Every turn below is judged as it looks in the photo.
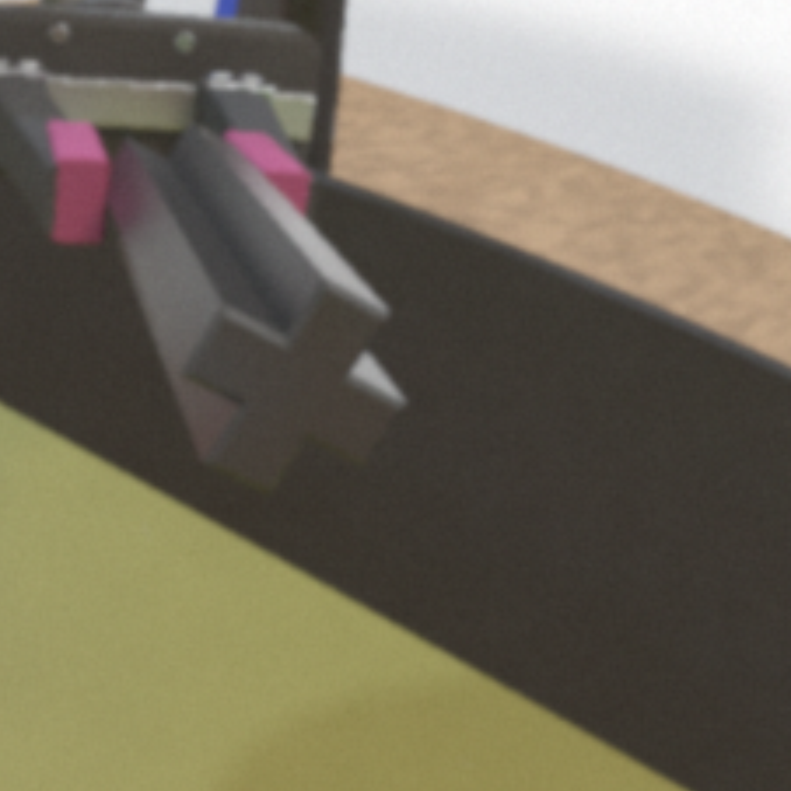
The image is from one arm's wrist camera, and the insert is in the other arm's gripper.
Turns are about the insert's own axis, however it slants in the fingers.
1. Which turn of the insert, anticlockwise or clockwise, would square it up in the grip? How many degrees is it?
anticlockwise, 25 deg

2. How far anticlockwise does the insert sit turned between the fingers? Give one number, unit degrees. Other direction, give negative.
-25
